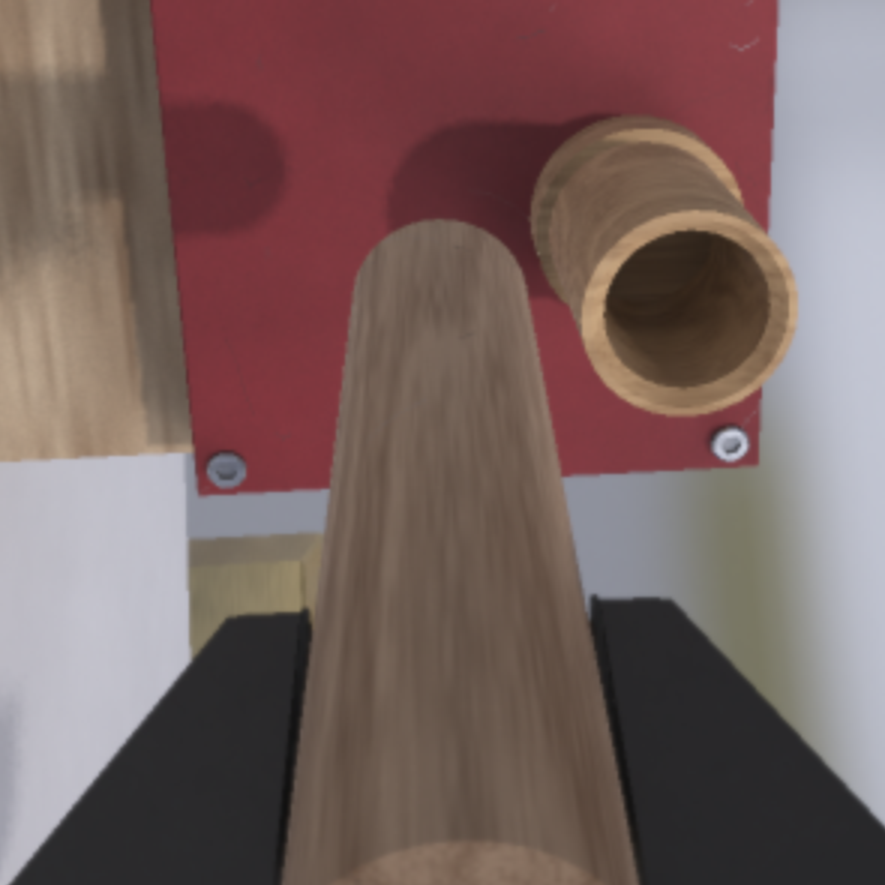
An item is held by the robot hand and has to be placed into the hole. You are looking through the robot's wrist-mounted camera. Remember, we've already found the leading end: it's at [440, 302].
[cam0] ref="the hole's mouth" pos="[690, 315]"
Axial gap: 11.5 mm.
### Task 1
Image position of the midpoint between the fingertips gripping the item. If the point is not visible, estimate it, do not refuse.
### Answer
[451, 626]
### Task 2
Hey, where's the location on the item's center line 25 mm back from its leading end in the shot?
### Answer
[443, 392]
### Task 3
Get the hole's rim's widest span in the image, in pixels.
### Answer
171
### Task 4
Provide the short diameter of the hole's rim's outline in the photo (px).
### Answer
155
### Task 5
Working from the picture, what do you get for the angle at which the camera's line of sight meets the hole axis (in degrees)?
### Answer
24.3
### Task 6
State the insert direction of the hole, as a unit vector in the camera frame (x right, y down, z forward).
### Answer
[-0.07, -0.32, 0.94]
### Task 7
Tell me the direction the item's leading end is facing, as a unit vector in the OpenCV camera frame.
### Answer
[-0.04, -0.35, 0.94]
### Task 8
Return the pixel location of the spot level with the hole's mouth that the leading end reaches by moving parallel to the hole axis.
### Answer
[436, 270]
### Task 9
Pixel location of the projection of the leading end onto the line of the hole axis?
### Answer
[709, 349]
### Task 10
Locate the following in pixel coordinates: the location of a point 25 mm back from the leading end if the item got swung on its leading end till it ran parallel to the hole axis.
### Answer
[450, 385]
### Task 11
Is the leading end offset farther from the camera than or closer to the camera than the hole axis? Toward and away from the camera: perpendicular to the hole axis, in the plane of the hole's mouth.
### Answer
closer
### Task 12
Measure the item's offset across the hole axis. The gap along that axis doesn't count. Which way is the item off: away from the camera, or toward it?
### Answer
toward
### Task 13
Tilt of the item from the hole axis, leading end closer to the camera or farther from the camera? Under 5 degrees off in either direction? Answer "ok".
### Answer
ok
